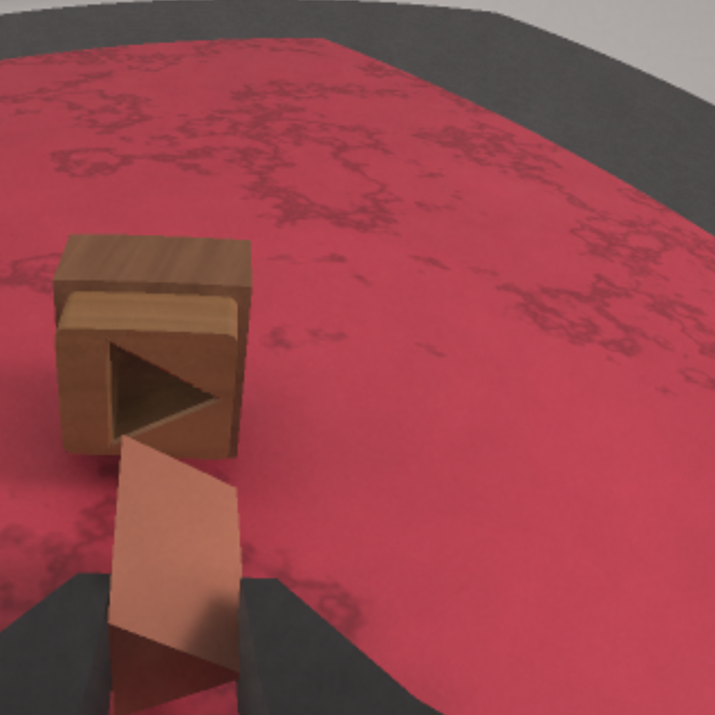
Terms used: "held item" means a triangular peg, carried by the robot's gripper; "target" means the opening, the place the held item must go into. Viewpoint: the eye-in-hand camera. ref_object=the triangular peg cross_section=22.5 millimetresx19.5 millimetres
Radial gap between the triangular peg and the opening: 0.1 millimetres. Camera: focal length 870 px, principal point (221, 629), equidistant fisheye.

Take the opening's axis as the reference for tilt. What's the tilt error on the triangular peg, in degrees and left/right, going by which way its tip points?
2.4° left
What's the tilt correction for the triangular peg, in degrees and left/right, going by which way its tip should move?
2.4° right
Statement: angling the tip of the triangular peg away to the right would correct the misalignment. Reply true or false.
true
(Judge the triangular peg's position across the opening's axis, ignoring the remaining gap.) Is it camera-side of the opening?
No.
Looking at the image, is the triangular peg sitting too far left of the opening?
No
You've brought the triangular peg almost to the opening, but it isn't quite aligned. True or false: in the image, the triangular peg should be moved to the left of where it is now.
True
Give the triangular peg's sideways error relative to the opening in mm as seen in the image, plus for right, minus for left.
+4.7 mm
